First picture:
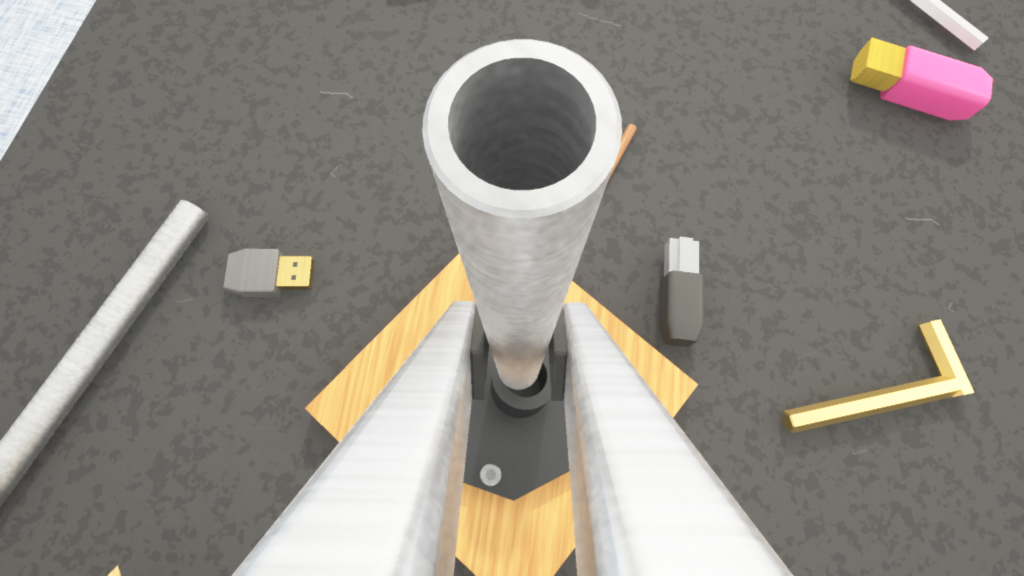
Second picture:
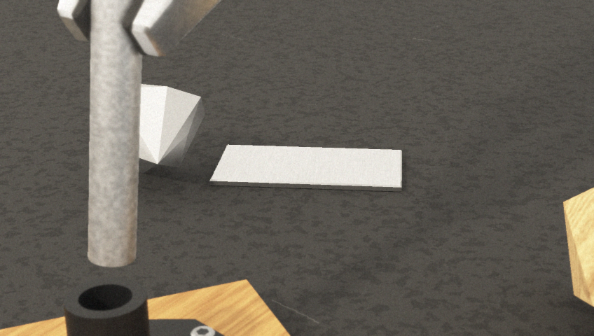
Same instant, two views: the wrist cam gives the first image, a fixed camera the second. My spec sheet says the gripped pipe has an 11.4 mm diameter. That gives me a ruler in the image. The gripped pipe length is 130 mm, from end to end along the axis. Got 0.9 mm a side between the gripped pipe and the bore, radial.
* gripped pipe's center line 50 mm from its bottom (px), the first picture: [518, 341]
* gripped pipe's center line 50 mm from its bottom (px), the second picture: [116, 54]
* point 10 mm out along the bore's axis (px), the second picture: [102, 261]
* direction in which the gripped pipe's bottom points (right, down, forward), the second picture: [-0.08, 0.94, 0.33]
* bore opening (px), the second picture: [105, 297]

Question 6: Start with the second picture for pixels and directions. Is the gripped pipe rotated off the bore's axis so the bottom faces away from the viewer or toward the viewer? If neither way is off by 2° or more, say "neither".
neither

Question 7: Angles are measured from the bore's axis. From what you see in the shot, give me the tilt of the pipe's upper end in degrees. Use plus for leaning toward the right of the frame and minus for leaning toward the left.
6°

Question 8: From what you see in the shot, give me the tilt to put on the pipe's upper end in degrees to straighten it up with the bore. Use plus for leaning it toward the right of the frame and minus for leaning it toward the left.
-6°
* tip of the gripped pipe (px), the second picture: [112, 256]

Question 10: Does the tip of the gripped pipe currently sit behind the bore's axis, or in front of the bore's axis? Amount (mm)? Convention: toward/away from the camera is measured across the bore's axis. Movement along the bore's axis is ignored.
in front, 1.6 mm

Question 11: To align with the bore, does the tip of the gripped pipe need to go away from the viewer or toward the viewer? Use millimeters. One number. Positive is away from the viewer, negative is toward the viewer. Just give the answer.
1.6
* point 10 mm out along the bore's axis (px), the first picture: [528, 369]
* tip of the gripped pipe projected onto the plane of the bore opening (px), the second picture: [115, 299]
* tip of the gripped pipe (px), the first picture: [518, 369]
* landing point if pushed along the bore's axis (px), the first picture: [515, 376]
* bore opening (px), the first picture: [525, 375]

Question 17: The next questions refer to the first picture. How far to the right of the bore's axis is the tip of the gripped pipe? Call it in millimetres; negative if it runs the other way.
-2.9
